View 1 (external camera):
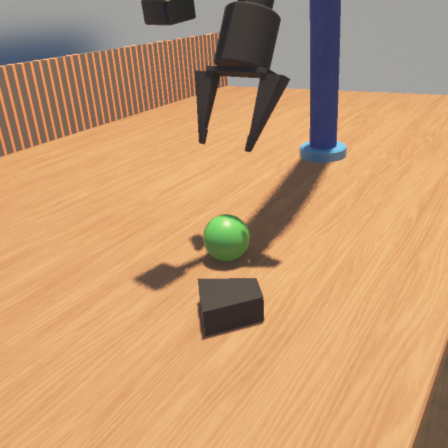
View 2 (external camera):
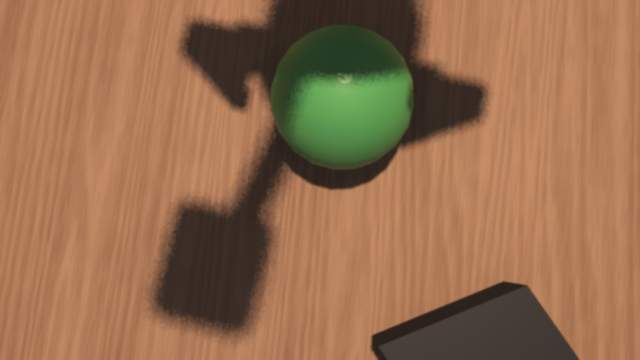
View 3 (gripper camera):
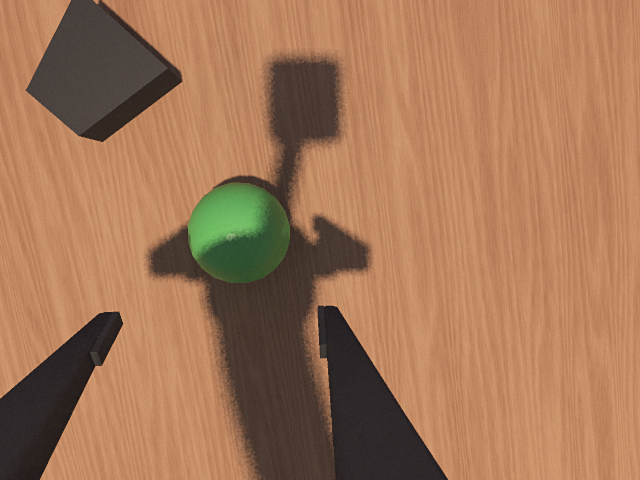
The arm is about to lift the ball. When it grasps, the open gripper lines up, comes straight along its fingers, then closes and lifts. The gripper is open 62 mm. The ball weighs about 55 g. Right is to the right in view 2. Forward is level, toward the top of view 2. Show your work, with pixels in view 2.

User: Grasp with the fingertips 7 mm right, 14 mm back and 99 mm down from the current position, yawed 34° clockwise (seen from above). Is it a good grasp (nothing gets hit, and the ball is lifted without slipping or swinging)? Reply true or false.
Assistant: Open fingertips: (293, 28) and (403, 143)
Their height above the table: 34 mm
Way in: clear.
The fingers overlap it by 21 mm from their tips.
Width at the pads: 52 mm
Once gripped, the pads press on it about 15° from head-on.
Weight: about 55 g
Center of mass: (342, 98)
The pads can hold that.
Answer: true
